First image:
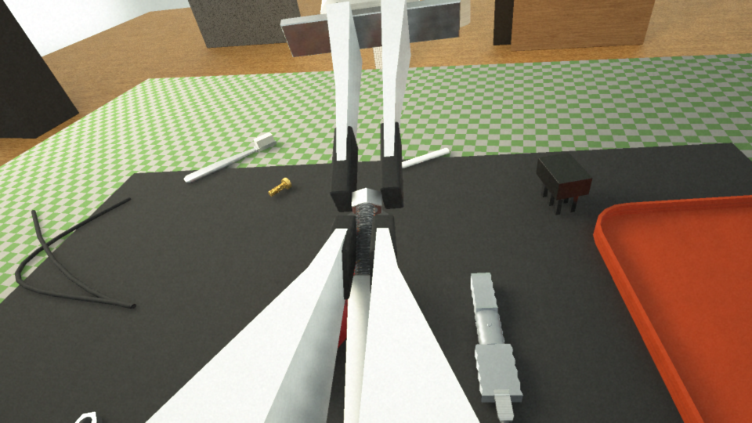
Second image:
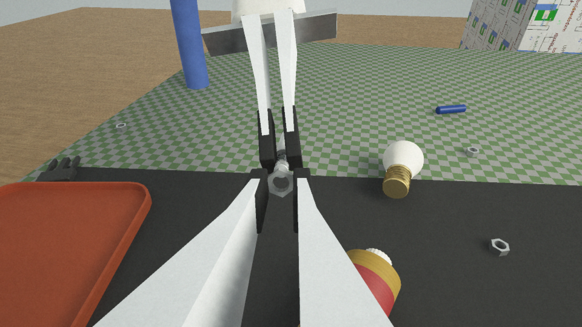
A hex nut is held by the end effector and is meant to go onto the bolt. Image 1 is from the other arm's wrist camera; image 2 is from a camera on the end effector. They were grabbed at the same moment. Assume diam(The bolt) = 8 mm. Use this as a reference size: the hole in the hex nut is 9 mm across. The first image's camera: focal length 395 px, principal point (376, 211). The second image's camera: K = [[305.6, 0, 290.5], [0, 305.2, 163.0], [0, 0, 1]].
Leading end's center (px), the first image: (367, 210)
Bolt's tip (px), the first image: (365, 205)
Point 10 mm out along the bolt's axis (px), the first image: (365, 185)
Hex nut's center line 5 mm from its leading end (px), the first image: (367, 199)
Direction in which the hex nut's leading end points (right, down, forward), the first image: [0.00, 0.91, -0.41]
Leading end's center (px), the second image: (281, 180)
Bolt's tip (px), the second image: (280, 171)
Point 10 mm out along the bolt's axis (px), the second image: (280, 176)
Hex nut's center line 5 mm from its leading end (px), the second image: (280, 182)
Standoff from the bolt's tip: 1 mm
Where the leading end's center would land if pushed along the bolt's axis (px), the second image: (281, 180)
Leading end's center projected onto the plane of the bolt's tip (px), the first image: (367, 211)

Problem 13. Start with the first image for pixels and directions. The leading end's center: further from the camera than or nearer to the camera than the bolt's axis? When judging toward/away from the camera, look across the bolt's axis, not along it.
Further

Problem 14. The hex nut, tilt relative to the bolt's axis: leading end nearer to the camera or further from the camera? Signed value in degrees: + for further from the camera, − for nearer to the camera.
+3

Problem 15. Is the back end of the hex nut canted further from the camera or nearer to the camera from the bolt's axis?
Nearer

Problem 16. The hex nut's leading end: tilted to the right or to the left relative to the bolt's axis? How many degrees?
0°

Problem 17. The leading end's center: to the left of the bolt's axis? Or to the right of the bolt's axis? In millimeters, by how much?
1 mm right

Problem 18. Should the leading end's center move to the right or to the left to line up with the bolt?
Left

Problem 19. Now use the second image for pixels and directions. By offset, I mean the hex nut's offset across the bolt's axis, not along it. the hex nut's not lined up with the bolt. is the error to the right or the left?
to the right

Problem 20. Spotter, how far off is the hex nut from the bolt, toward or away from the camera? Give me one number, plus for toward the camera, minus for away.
-5 mm

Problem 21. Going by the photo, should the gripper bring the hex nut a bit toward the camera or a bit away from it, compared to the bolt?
A bit toward the camera, 5 mm.
